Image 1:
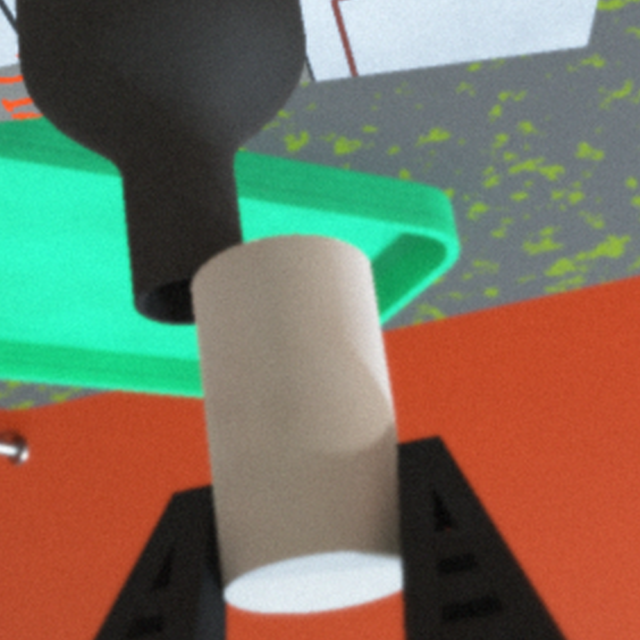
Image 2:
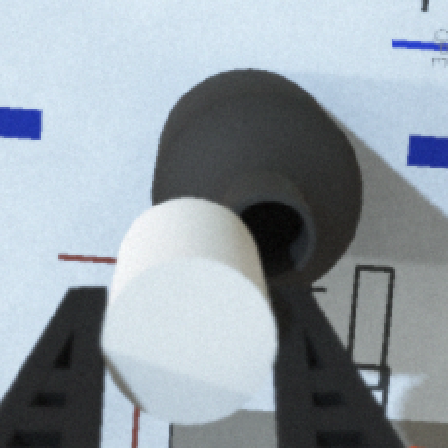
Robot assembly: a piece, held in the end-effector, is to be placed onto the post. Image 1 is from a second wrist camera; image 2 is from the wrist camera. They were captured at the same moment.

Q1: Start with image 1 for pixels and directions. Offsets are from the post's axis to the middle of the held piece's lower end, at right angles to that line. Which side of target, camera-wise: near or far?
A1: Near.
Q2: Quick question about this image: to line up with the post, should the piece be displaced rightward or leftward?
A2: It should be displaced leftward.
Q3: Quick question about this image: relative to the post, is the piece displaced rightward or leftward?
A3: It's displaced rightward.
